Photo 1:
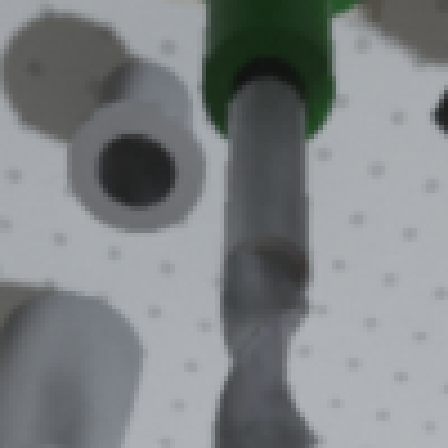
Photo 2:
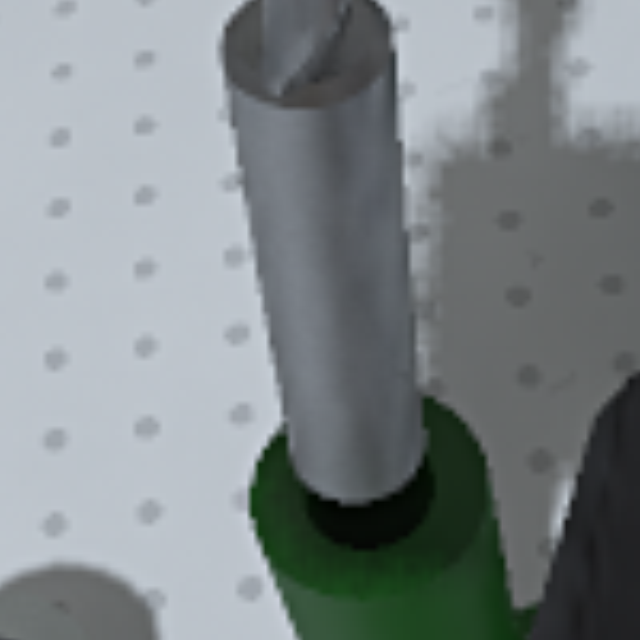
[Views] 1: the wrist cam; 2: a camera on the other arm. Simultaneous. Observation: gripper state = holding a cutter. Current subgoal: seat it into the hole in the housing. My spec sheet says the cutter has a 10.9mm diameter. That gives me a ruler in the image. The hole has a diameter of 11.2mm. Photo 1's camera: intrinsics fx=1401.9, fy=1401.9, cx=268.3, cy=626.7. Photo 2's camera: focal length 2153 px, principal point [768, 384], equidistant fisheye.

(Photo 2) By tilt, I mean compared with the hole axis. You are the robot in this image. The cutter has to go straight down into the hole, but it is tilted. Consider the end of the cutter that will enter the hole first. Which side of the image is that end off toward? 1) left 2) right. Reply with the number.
1
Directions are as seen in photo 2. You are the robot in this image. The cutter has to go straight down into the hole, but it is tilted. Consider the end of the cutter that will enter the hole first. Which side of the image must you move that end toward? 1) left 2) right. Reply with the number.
2
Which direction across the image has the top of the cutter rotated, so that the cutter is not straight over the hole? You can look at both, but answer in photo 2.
Right
